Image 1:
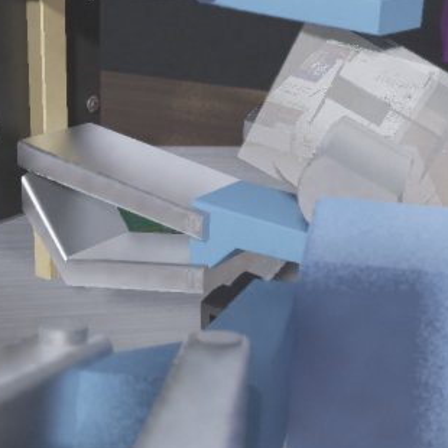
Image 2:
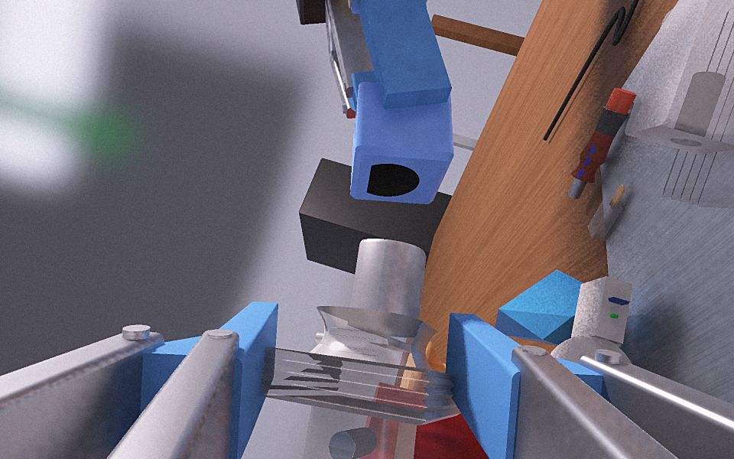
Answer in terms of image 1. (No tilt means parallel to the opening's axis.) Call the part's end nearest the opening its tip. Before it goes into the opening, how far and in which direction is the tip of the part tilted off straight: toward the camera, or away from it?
5° away from the camera
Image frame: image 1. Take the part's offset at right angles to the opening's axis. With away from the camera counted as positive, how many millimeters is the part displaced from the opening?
-1.0 mm
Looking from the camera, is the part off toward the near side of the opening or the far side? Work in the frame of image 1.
Near side
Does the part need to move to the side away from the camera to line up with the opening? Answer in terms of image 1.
Yes
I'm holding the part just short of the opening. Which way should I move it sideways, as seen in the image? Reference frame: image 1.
Right.
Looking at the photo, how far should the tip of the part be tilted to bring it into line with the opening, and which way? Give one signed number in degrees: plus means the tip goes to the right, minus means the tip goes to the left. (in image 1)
8°
